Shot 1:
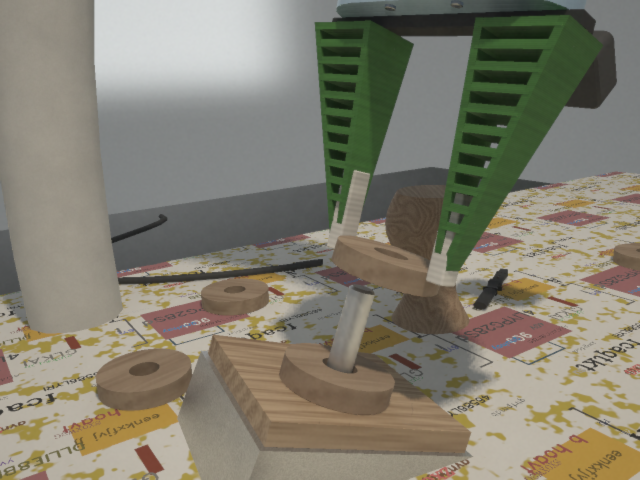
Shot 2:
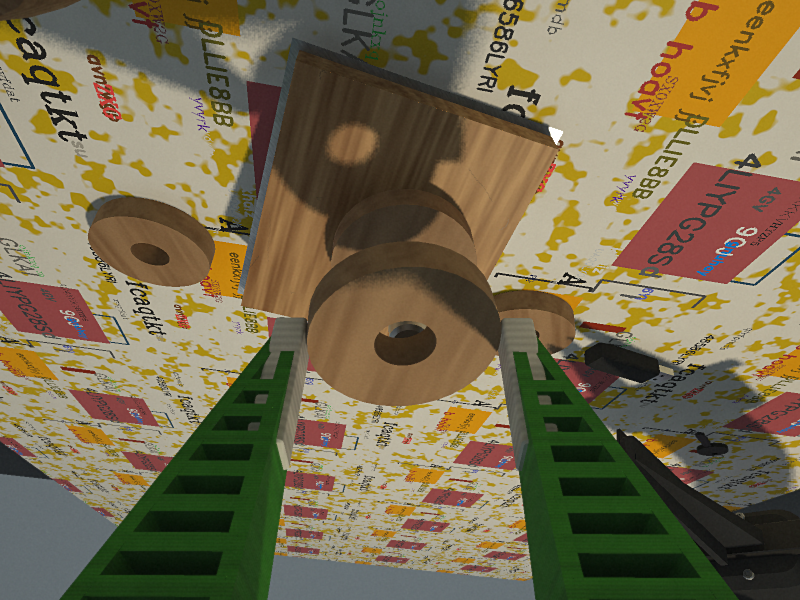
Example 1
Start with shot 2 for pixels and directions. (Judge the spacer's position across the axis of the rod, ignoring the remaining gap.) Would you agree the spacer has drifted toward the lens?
Yes
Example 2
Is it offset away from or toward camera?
Toward
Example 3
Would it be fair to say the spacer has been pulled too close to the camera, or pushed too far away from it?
pulled
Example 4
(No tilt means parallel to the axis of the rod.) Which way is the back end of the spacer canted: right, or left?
It's canted right.
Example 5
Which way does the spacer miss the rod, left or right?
left
